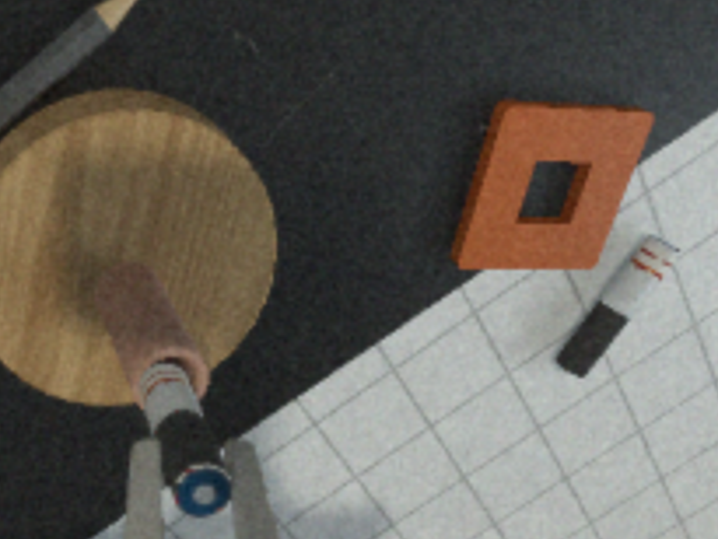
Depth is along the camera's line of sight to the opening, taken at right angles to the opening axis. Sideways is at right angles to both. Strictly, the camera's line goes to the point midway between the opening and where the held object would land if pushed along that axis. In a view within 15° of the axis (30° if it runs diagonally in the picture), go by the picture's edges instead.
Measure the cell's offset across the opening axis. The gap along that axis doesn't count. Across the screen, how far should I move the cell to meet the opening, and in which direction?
1.7 mm to the right
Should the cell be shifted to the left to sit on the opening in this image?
No
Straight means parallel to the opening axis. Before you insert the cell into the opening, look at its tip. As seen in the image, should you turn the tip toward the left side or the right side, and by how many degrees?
The left side, 1.5 degrees
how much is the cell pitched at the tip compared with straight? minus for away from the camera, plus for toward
-8.4°
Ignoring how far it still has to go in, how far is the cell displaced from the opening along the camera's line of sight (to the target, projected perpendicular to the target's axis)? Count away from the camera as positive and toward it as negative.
-1.9 mm
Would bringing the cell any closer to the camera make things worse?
Yes
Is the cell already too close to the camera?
Yes
